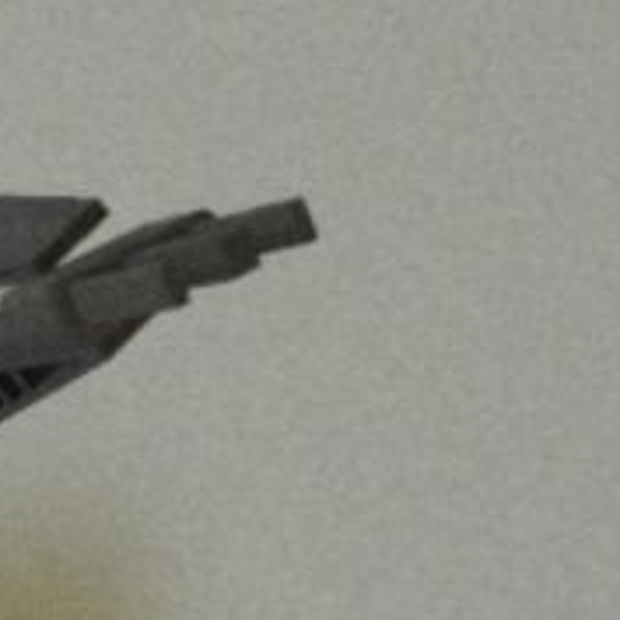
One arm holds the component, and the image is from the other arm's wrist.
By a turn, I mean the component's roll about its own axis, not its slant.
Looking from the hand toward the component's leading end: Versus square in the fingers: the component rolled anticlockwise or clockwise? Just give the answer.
anticlockwise

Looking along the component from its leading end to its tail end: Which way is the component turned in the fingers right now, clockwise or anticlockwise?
clockwise

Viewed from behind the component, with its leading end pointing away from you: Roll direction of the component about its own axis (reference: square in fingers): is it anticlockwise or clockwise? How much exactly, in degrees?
anticlockwise, 16.9°

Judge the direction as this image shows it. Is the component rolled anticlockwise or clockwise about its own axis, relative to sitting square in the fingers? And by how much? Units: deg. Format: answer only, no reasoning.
clockwise, 16.9°
